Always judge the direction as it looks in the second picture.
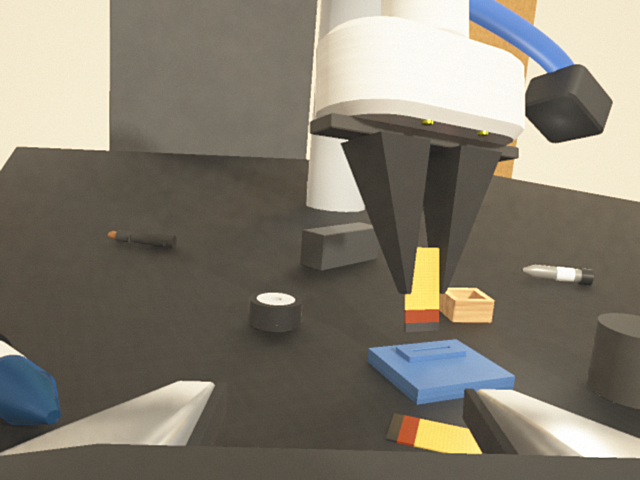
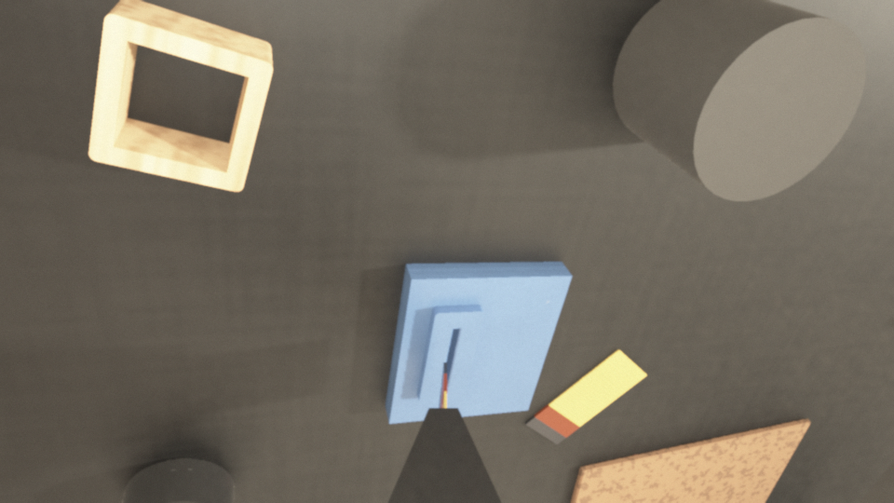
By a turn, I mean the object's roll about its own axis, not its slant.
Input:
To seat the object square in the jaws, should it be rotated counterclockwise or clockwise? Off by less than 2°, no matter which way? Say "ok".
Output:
counterclockwise

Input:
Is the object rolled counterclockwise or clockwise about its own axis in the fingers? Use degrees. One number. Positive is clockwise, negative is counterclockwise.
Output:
+5
